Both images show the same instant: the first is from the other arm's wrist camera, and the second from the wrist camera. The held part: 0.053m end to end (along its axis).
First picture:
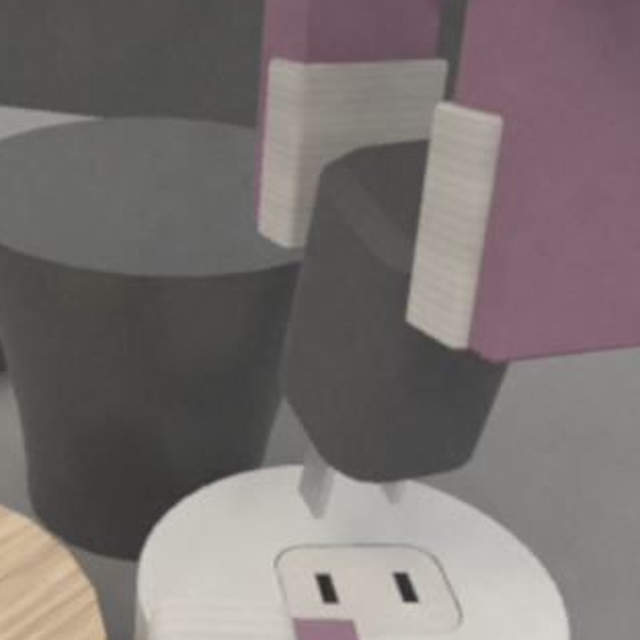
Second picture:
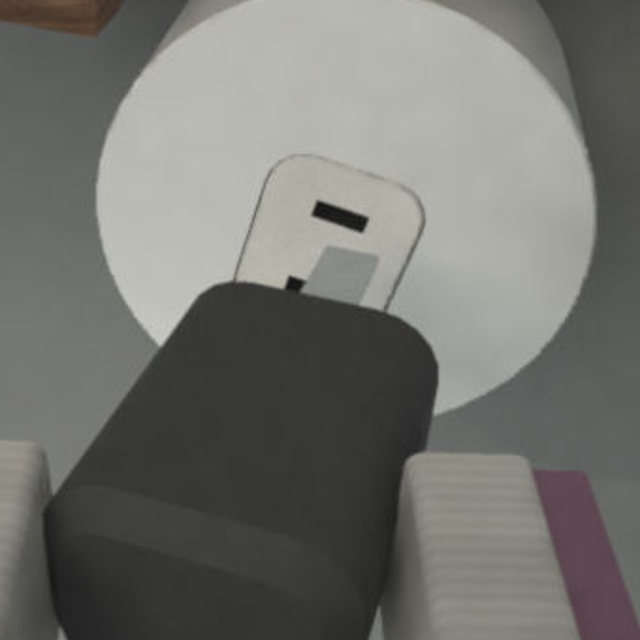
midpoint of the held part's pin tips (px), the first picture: (348, 498)
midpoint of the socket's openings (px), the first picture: (366, 587)
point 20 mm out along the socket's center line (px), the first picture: (388, 487)
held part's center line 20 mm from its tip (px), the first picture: (377, 399)
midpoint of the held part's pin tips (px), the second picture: (347, 299)
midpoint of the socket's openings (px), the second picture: (325, 254)
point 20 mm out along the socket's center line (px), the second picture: (308, 340)
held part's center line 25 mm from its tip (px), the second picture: (287, 422)
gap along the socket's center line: 16 mm
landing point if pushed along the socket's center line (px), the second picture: (357, 234)
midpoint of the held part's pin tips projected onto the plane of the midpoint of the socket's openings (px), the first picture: (333, 576)
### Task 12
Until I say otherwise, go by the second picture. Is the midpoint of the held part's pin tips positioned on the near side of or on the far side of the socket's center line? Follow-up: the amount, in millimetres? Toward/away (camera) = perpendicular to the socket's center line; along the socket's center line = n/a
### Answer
4 mm to the near side
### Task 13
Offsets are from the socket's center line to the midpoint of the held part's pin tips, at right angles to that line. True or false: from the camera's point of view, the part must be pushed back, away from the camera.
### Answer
True
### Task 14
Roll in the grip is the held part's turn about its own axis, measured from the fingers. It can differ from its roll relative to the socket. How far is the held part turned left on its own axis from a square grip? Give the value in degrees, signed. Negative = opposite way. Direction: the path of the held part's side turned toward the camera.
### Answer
-1
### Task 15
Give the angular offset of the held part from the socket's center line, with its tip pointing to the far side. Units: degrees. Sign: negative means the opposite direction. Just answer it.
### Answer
+1
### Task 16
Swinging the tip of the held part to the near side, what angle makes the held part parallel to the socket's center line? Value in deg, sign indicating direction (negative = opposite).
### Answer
+1
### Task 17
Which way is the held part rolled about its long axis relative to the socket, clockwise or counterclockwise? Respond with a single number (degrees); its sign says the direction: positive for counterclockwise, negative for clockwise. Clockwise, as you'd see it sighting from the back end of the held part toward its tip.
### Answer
+14
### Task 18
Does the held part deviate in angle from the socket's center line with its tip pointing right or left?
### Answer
right
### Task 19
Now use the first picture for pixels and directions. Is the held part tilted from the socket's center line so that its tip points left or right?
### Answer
left
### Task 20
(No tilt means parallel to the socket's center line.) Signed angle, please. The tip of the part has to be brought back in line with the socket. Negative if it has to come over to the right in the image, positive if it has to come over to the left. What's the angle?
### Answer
-4°
